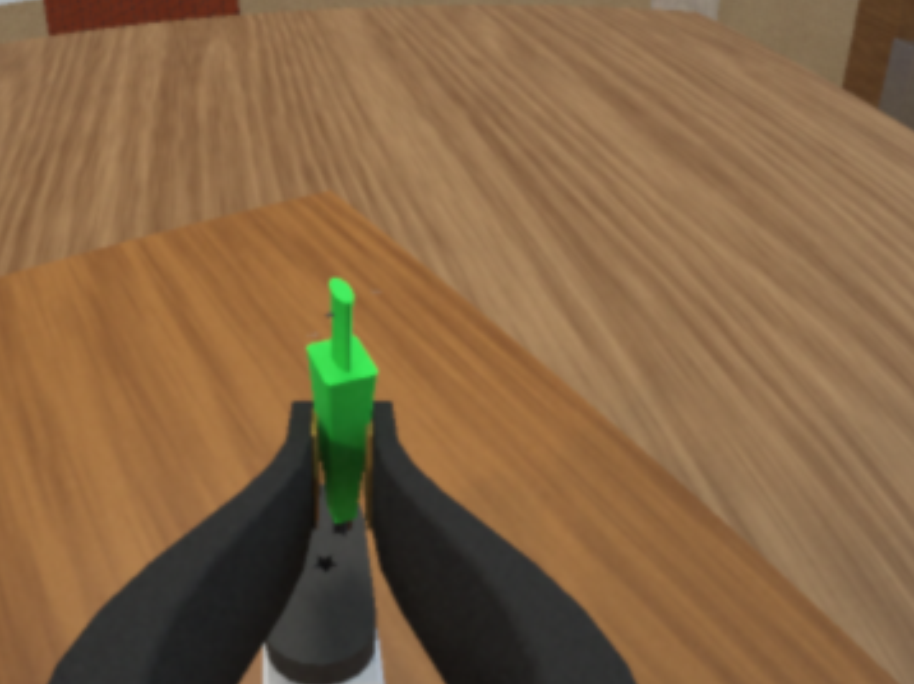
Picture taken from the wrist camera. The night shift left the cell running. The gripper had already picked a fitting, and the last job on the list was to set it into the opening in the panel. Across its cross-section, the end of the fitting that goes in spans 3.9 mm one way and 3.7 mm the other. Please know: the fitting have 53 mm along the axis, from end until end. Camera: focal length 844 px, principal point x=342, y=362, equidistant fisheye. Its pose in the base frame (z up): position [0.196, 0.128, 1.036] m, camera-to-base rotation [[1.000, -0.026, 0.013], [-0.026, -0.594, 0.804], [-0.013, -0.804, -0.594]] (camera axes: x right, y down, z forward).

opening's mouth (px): x=325, y=563
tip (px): x=341, y=529
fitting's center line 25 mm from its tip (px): x=341, y=432
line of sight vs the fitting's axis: 39°
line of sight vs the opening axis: 40°
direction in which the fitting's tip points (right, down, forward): [0.00, 0.77, 0.64]
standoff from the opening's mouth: 8 mm
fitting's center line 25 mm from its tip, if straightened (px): x=339, y=427
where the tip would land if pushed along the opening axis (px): x=342, y=557
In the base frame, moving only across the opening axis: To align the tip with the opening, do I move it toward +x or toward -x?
-x
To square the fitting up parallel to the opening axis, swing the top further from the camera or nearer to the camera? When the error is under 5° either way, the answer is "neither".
neither
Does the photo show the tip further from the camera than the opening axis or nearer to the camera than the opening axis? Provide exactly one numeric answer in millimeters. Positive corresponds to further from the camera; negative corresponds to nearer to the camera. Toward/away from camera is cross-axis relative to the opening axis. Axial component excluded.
1
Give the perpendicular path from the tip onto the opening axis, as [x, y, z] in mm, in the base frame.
[-3.2, -1.3, 0.0]
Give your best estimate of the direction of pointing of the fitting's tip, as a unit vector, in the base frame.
[-0.01, 0.05, -1.00]
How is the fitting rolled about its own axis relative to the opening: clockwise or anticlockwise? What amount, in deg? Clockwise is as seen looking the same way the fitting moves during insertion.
Unclear from this view: somewhere between 6° anticlockwise and 45° anticlockwise. I'd look again from closer, or from another side.
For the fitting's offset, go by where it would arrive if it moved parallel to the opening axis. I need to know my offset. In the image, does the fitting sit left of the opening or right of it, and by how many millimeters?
Right of it, 3 mm
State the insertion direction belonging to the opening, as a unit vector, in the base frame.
[0.00, 0.00, -1.00]
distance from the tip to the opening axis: 3 mm
